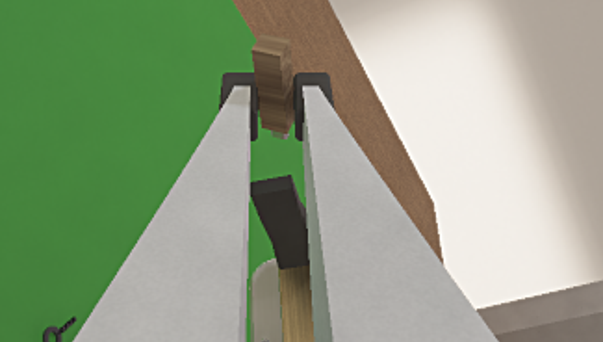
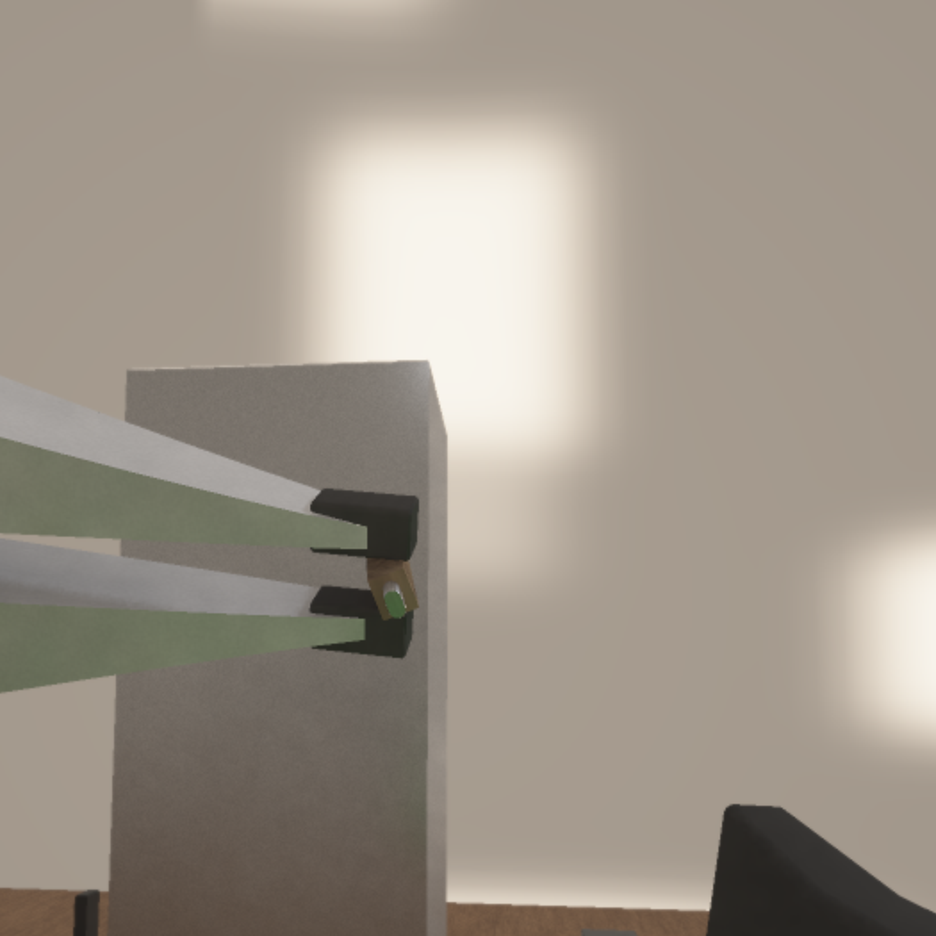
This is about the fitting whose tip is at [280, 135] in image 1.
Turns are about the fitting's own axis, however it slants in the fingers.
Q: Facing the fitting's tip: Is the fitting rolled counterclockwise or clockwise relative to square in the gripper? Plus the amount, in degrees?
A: 23° counterclockwise
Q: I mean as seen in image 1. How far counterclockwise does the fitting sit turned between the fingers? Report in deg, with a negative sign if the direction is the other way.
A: -23
